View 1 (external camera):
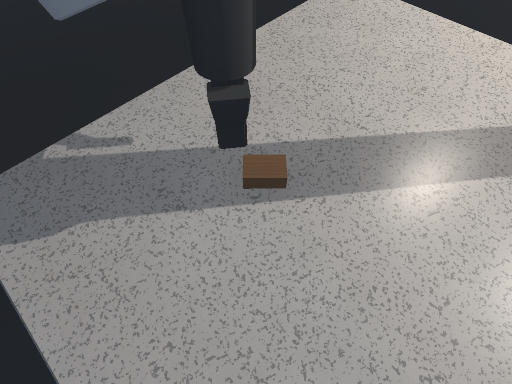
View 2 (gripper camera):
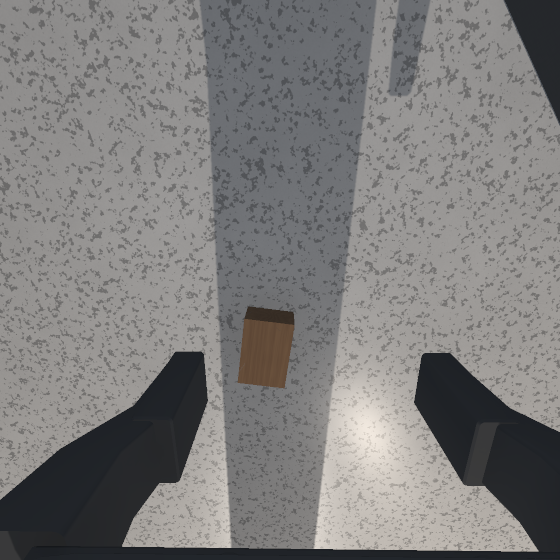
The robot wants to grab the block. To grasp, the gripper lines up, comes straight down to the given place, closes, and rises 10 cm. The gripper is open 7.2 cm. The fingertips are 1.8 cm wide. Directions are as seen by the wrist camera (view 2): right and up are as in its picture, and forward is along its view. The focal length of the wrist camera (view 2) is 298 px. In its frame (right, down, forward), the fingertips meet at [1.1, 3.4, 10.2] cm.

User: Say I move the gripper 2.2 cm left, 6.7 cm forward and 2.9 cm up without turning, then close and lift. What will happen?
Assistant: The fingers miss it, and close on air.

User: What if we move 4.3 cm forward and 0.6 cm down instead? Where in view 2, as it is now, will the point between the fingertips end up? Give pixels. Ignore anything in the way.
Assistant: [302, 362]

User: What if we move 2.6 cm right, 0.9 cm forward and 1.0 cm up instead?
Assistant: [378, 342]

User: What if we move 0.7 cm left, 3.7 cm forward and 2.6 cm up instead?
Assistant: [288, 296]

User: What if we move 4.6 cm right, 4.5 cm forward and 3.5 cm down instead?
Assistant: [394, 419]

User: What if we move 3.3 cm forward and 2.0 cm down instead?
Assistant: [303, 398]

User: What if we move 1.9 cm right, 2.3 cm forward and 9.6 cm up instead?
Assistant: [350, 129]

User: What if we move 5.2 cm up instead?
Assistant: [311, 227]

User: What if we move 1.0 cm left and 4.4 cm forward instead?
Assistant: [281, 348]
